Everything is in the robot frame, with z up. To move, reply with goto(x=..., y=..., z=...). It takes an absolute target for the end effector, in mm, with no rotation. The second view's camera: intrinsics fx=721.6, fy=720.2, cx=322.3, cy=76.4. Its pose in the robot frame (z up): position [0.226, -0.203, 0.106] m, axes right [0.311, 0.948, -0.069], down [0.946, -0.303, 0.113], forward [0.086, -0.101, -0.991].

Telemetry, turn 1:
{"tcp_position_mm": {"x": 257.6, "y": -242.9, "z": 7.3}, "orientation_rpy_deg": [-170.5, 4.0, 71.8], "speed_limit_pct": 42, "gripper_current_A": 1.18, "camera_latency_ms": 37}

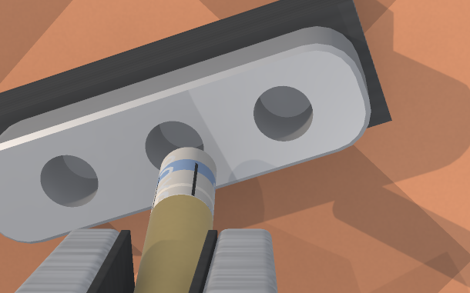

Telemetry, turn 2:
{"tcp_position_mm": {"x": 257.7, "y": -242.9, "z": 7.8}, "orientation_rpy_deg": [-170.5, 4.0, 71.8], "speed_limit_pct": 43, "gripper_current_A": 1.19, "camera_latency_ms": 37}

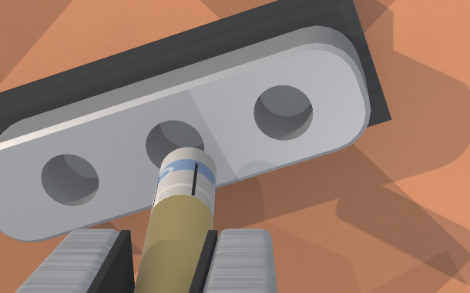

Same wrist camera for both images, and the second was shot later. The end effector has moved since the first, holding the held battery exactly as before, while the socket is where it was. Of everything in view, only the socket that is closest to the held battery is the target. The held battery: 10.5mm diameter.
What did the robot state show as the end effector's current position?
{"x": 257.7, "y": -242.9, "z": 7.8}
